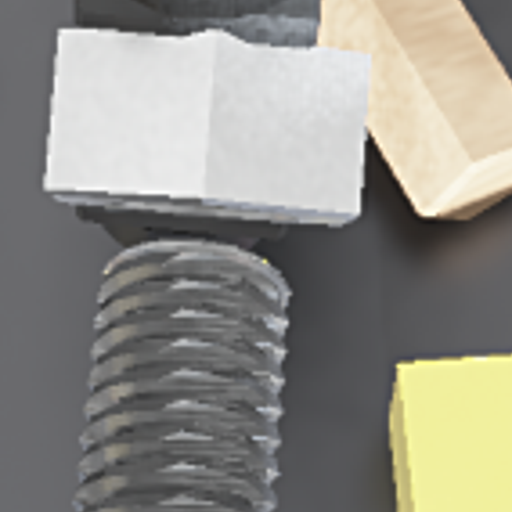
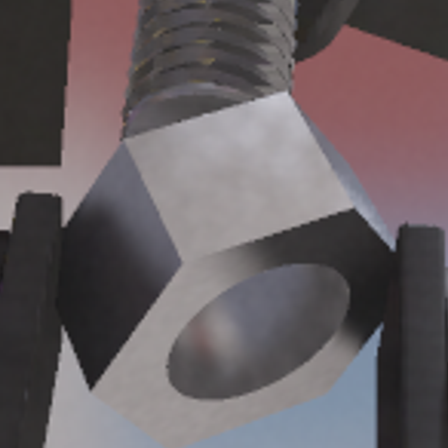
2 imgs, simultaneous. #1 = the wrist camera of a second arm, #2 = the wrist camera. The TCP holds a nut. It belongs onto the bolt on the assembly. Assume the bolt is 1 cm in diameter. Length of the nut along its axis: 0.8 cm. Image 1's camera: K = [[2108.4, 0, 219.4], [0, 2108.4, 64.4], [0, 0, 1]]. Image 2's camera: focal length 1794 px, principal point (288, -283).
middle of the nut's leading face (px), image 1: (201, 210)
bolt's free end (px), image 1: (195, 281)
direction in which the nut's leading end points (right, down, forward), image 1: [-0.08, 0.99, -0.11]
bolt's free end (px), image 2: (203, 149)
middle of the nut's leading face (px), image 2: (197, 208)
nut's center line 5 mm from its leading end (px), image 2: (233, 280)
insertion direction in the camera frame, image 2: [0.04, -0.58, 0.82]
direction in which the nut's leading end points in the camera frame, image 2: [-0.42, -0.56, 0.72]
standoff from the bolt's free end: 4.2 mm
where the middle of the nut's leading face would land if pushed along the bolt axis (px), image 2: (203, 150)
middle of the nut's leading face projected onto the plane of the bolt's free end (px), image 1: (194, 281)
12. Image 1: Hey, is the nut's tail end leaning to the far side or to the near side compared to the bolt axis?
near side
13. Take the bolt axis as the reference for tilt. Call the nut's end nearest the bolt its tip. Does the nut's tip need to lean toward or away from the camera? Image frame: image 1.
It needs to lean toward the camera.
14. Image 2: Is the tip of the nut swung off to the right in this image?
No.
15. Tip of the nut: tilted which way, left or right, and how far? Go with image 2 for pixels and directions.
27° to the left
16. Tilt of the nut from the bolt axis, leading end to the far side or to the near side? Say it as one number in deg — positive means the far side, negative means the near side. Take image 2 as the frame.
0
